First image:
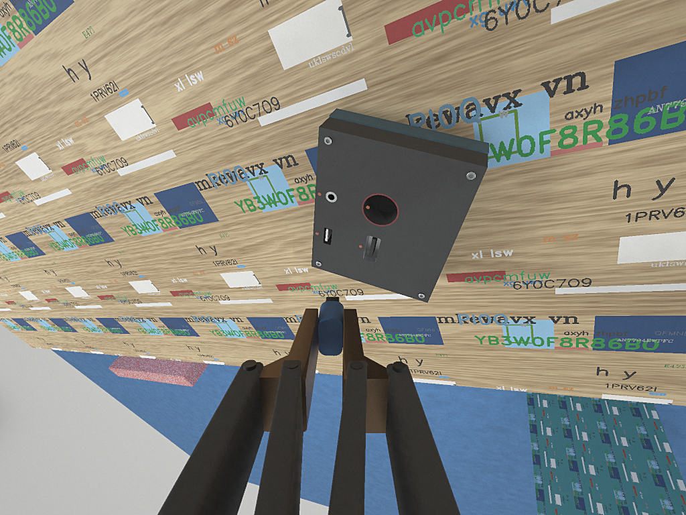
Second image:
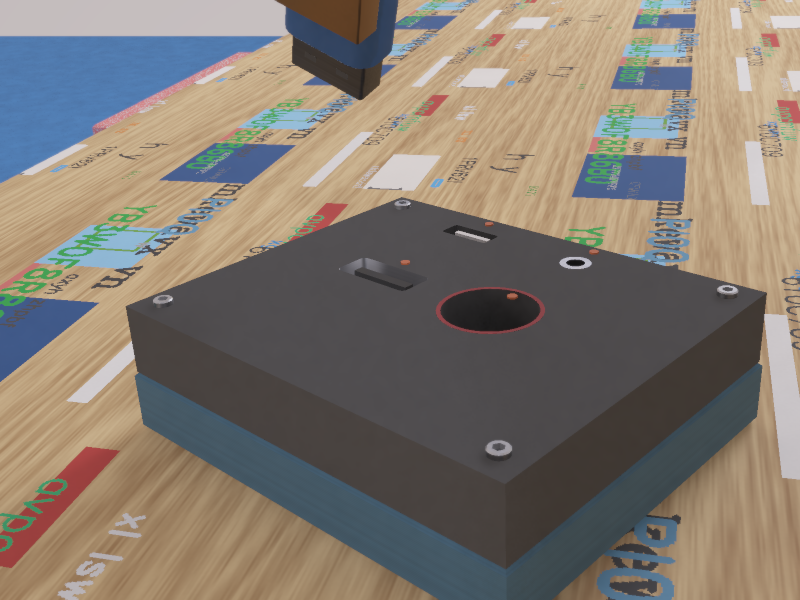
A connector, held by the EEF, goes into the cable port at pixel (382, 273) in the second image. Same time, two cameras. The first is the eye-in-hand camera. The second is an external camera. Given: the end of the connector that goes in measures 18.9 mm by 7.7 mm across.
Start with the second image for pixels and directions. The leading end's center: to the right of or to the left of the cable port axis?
Left
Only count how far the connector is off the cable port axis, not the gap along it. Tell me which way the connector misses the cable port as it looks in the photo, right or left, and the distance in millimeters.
Left, 7.1 millimeters
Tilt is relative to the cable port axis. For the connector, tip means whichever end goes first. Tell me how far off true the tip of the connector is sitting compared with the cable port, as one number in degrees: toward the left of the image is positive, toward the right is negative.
7.3°
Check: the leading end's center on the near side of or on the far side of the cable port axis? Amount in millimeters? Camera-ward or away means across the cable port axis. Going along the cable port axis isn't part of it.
22.0 mm to the far side
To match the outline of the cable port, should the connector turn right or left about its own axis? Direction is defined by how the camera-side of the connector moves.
Left
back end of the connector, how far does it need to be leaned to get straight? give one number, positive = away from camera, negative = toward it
+28.2°
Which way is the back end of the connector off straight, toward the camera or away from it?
Toward the camera, by 28.2°.
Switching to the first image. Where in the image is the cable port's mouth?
[371, 249]
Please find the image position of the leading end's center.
[332, 311]
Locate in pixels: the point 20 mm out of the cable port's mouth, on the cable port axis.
[362, 270]
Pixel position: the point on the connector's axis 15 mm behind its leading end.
[331, 324]
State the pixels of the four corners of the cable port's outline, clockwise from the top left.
[367, 235], [381, 239], [375, 262], [362, 258]
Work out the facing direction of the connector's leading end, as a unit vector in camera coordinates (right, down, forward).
[0.01, -0.30, 0.95]
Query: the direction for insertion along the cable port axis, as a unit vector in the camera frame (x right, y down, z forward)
[0.31, -0.63, 0.71]
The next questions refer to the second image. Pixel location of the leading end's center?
[335, 73]
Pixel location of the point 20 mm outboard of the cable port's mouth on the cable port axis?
[377, 183]
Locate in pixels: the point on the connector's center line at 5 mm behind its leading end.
[337, 55]
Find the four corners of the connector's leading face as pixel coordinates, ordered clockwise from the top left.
[290, 63], [311, 46], [381, 84], [360, 102]
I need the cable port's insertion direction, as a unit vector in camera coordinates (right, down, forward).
[0.05, 0.91, 0.41]
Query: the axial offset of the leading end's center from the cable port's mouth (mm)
38.3
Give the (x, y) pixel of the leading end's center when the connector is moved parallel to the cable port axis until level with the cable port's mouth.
[348, 238]
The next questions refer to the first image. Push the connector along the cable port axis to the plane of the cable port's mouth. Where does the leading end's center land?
[352, 268]
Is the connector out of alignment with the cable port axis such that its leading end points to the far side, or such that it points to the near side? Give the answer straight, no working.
Far side
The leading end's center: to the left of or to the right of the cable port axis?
Left
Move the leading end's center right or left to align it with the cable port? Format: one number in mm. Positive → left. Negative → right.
-6.6
